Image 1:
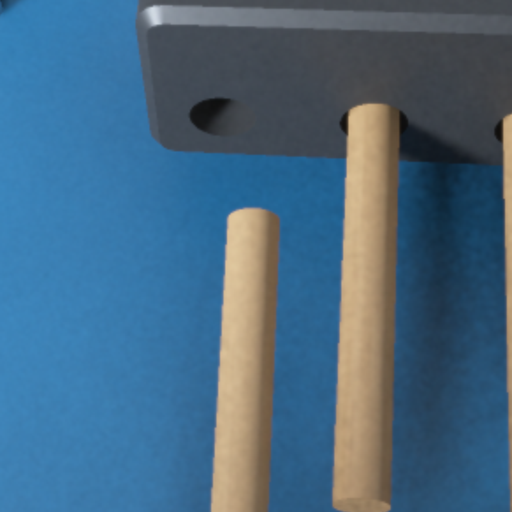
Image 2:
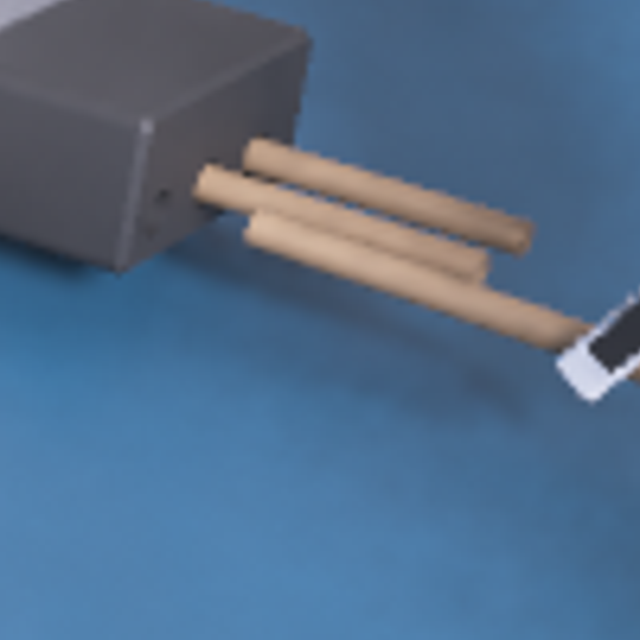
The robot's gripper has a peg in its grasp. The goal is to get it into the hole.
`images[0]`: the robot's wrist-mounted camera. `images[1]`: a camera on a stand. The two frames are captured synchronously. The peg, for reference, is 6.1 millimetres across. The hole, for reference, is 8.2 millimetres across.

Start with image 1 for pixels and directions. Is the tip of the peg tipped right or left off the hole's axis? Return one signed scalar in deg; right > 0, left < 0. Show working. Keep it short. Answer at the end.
Tip at (253,220)
30 mm back along its center line: (241,467)
If it were straight, that would be at (235,463)
The difference has a component of 7.1 px right
At about 9.3 px/mm, that's 7.1 / 9.3 = 0.8 mm
Its tail end leans asin(0.8 / 30) = 2° that way, so its tip points left
Answer: -2

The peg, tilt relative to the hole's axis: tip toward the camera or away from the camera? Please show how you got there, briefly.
Tip at (253,220)
30 mm back along its center line: (241,467)
If it were straight, that would be at (235,463)
The difference has a component of 3.4 px away from the camera
At about 2.86 px/mm, that's 3.4 / 2.86 = 1.2 mm
Its tail end leans asin(1.2 / 30) = 2° that way, so its tip points toward the camera
Answer: Toward

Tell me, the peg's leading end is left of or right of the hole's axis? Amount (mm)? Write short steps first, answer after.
Tip at (253,220), hole at (222,117)
Gap along the axis ≈ 14.7 mm
Pushed straight in, it lands at (262,115)
Its miss has a component of 39.3 px right
Scale that way ≈ 8.16 px/mm
Offset = 39.3 / 8.16 = 4.8 mm
Answer: Right, 4.8 mm
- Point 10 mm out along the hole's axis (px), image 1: (216,187)
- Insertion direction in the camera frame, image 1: [0.10, -0.91, 0.40]
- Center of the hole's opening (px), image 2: (157,212)
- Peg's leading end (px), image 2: (254,227)
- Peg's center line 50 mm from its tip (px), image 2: (550,331)
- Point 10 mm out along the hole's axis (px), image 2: (213,231)
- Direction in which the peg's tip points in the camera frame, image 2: [-0.82, -0.35, 0.45]
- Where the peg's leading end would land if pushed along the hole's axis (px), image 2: (171,200)

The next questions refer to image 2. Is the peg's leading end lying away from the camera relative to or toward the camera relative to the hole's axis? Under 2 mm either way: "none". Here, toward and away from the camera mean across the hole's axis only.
Away

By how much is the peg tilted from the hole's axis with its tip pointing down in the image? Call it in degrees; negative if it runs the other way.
-2
